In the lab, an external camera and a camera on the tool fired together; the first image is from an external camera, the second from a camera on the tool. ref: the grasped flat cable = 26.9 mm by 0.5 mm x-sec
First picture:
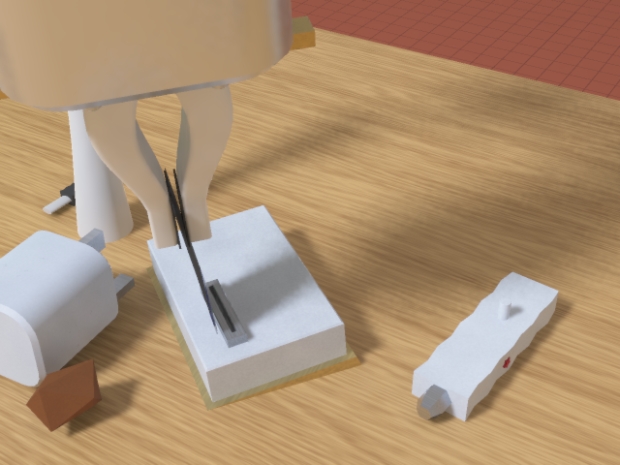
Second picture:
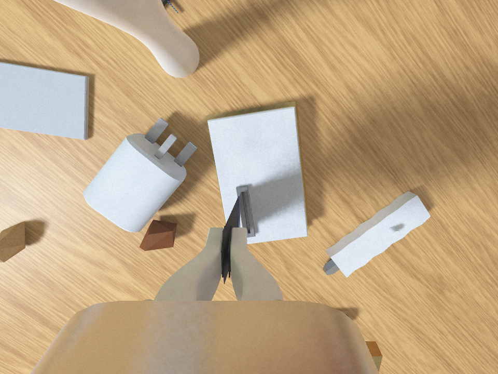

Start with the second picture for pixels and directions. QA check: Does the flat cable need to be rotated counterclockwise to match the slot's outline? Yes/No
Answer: Yes

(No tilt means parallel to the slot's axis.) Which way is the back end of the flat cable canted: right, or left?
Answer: It's canted left.

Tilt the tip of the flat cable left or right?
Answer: Left

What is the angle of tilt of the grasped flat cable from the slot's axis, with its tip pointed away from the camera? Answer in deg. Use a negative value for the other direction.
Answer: -1

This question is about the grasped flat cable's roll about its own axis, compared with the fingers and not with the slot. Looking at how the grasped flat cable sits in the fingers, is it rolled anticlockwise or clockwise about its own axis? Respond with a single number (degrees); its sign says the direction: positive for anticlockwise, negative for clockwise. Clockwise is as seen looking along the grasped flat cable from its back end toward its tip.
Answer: 0
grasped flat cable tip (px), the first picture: [211, 309]
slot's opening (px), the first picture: [222, 307]
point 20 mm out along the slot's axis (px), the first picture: [213, 265]
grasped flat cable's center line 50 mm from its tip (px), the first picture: [173, 200]
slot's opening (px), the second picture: [245, 213]
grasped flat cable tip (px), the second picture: [239, 214]
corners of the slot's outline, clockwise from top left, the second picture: [241, 192], [243, 191], [250, 233], [248, 233]
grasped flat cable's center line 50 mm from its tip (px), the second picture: [225, 253]
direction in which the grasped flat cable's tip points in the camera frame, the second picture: [0.12, -0.29, 0.95]
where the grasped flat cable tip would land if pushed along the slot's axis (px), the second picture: [239, 213]
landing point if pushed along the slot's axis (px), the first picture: [211, 310]
